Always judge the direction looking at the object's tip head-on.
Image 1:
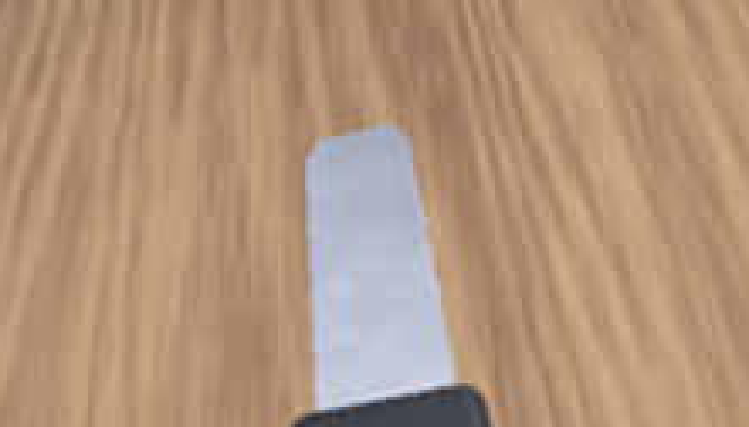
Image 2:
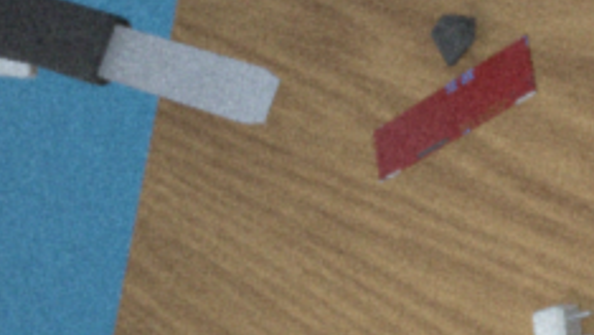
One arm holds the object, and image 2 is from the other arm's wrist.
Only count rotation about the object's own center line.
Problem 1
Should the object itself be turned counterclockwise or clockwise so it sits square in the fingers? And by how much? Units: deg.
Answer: counterclockwise, 14°
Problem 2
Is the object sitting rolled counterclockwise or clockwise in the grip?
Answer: clockwise
